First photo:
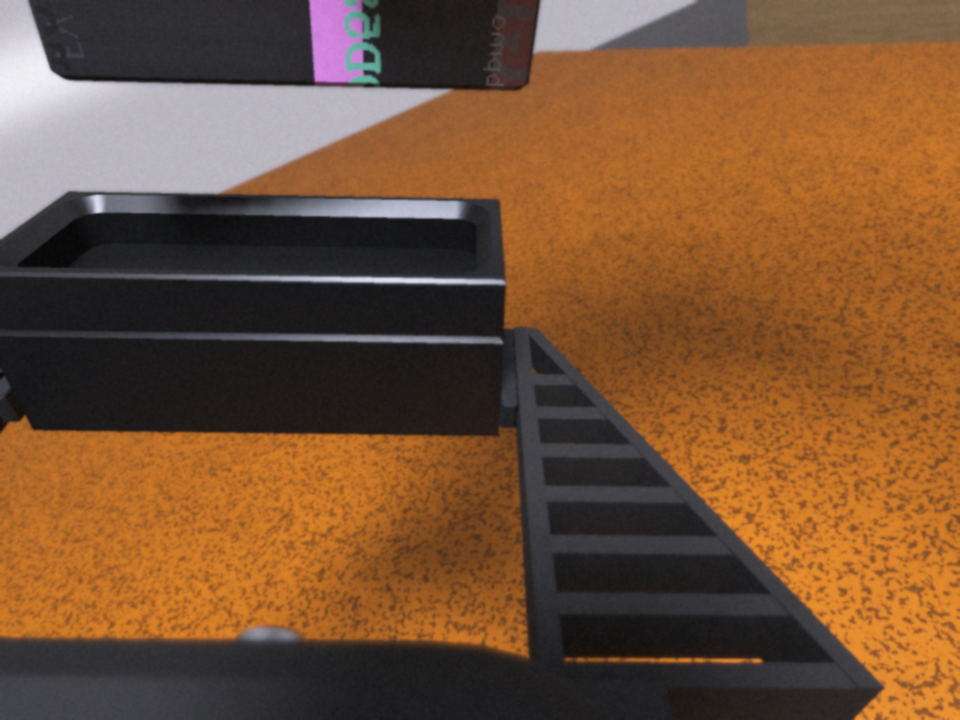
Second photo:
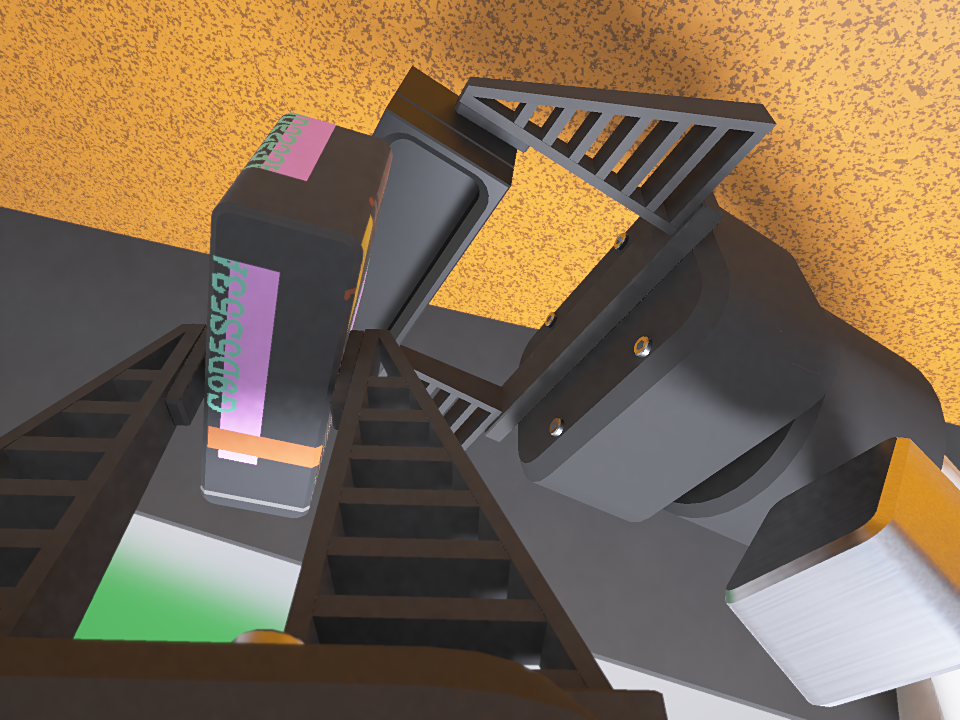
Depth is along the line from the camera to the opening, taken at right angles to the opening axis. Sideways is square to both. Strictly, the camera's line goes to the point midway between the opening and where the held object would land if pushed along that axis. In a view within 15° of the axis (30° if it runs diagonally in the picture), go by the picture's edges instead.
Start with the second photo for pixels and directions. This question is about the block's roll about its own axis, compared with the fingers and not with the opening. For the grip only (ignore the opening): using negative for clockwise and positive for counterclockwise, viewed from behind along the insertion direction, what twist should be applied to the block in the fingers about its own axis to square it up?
15°
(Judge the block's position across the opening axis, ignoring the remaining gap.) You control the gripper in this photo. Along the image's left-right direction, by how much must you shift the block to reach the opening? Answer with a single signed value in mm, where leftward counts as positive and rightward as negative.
-10.6 mm
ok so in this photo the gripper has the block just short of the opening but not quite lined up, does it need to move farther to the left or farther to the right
farther to the right
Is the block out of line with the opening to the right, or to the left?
left
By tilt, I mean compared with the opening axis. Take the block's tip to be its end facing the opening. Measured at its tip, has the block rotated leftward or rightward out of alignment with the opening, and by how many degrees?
Leftward, 4°
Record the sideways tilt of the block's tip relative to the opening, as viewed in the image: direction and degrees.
Left, 4°
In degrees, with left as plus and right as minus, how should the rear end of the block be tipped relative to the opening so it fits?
+4°
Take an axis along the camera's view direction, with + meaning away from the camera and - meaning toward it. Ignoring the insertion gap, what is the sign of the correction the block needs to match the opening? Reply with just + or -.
+
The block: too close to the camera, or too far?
Too close
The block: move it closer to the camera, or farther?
Farther
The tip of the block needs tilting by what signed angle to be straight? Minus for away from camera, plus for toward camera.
+4°
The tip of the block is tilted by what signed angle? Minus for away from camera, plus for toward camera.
-4°
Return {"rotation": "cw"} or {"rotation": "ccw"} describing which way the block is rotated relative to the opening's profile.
{"rotation": "ccw"}
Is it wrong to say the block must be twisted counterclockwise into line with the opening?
Yes
